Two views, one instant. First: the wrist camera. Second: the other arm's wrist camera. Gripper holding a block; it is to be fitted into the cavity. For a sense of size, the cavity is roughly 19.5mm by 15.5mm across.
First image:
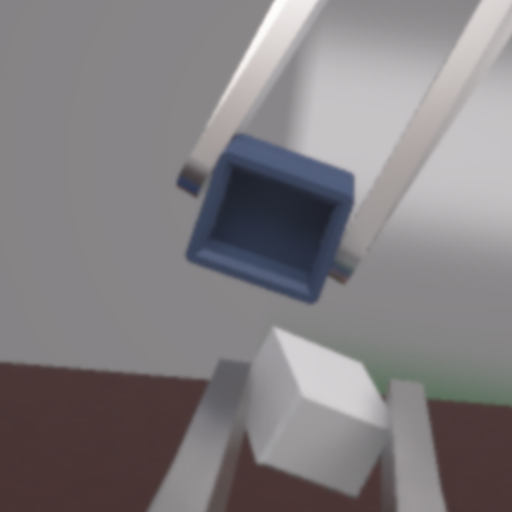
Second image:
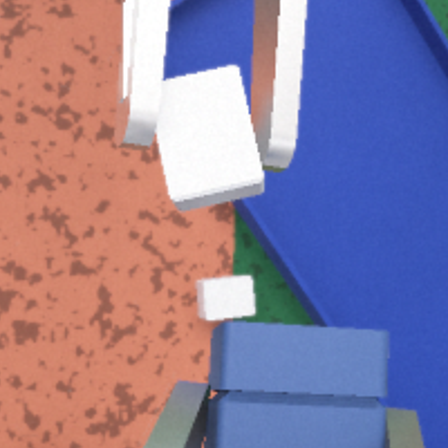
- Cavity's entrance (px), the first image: [269, 229]
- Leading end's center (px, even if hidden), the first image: [298, 376]
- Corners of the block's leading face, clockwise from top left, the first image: [274, 330], [354, 363], [321, 420], [241, 389]
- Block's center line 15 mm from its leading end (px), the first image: [319, 424]
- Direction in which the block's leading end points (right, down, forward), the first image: [-0.26, -0.26, 0.93]
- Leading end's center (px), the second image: [220, 197]
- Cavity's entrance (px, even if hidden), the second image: [296, 331]
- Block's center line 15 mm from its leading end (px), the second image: [201, 117]
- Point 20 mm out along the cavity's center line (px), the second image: [302, 208]
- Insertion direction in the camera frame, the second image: [-0.04, 0.98, -0.20]
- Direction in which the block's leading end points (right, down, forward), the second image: [0.23, 0.96, -0.14]
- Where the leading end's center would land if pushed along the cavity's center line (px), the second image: [211, 332]
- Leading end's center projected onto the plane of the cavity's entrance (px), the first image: [306, 326]

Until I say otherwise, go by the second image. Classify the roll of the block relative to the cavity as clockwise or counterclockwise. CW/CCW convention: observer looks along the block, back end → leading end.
Clockwise

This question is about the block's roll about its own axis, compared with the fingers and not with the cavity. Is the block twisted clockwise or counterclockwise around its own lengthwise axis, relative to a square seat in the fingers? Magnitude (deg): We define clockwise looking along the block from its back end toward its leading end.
23 degrees clockwise

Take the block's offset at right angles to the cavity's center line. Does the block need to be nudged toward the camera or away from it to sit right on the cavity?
Toward it

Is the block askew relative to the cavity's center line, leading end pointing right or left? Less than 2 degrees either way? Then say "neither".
Right
